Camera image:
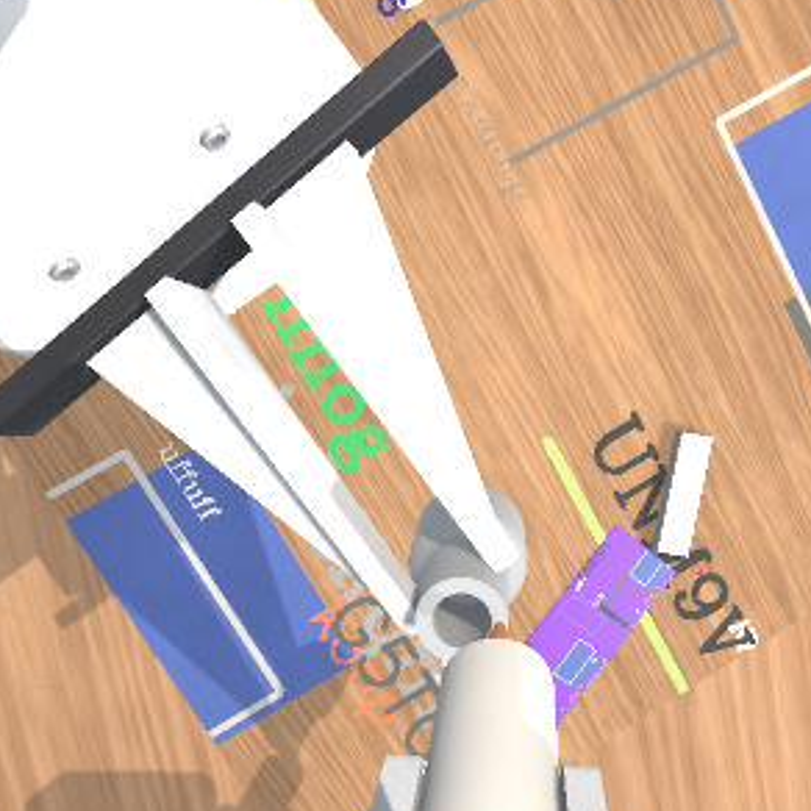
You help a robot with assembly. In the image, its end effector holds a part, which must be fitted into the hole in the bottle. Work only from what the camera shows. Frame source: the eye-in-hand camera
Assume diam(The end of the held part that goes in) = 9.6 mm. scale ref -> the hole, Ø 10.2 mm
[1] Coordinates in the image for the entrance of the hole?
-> (461, 621)
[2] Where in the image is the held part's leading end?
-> (500, 627)
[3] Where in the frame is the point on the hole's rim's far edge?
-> (460, 648)
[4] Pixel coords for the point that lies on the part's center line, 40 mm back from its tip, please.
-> (492, 764)
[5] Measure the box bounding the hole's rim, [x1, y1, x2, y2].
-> [431, 593, 491, 648]
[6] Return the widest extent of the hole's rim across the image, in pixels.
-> 60 px
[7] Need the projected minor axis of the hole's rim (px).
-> 55 px
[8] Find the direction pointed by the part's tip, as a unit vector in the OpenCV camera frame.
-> [0.02, -0.30, 0.95]
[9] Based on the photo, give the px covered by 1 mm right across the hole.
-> 5.9
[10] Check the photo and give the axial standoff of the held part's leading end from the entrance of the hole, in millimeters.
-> 0.2 mm
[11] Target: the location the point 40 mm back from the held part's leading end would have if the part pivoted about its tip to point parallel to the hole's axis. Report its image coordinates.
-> (499, 753)
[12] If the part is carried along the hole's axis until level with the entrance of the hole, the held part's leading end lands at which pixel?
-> (500, 627)
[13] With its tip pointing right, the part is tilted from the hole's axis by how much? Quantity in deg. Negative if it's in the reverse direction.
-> 1.2
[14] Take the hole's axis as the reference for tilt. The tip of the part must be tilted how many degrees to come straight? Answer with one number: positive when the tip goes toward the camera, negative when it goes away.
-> -2.4°
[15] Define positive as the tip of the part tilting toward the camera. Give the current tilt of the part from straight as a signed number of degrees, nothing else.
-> 2.4
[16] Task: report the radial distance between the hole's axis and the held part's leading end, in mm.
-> 6.6 mm
